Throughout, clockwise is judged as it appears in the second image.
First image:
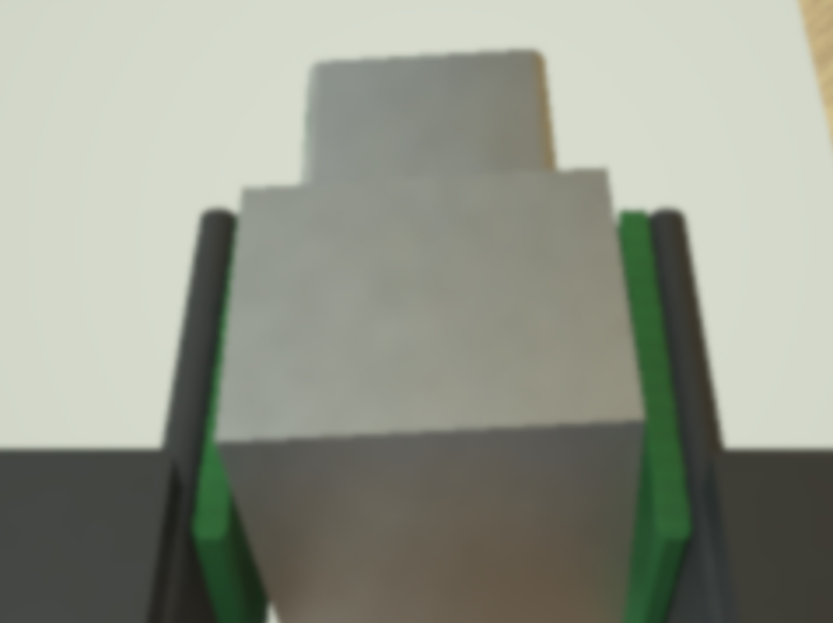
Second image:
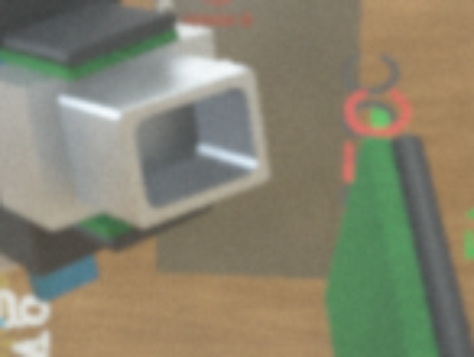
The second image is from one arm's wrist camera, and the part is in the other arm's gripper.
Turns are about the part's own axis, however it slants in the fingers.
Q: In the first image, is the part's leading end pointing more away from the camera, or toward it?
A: Away
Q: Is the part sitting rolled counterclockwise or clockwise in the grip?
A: Clockwise
